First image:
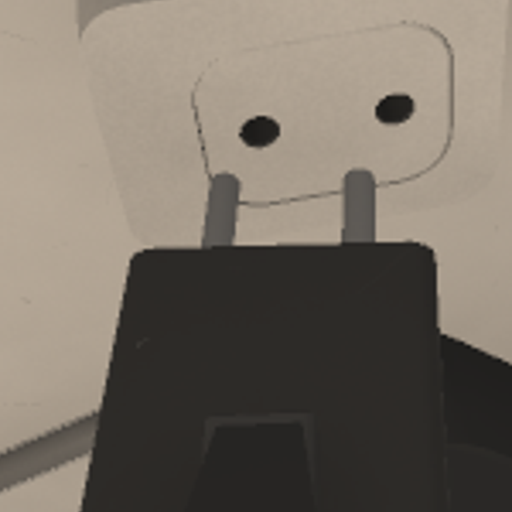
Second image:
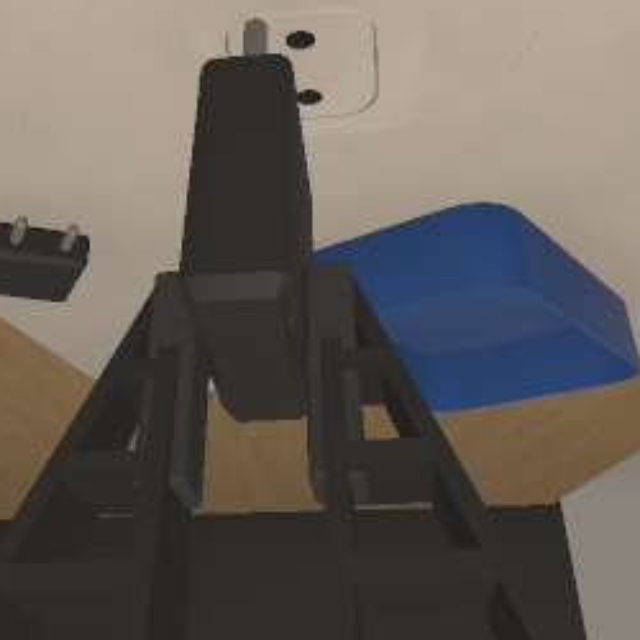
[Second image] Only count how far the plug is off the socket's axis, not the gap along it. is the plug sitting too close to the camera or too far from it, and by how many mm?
too close to the camera, 5.3 mm

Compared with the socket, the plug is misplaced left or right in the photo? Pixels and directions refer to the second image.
Left

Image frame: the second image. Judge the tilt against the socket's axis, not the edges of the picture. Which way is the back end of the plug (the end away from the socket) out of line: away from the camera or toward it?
Toward it

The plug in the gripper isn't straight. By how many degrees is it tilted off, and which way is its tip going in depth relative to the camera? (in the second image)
11.3°, tip away from the camera
